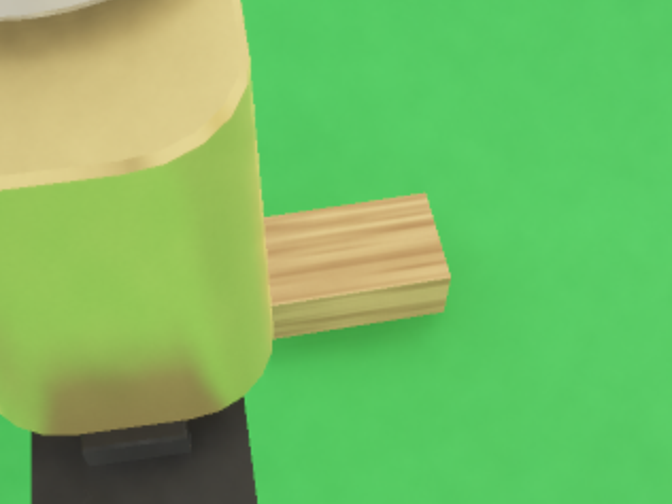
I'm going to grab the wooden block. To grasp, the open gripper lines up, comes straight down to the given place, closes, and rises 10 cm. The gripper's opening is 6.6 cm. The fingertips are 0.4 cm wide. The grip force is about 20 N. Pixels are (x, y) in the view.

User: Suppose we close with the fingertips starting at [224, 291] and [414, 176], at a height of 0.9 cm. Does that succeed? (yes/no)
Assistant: no
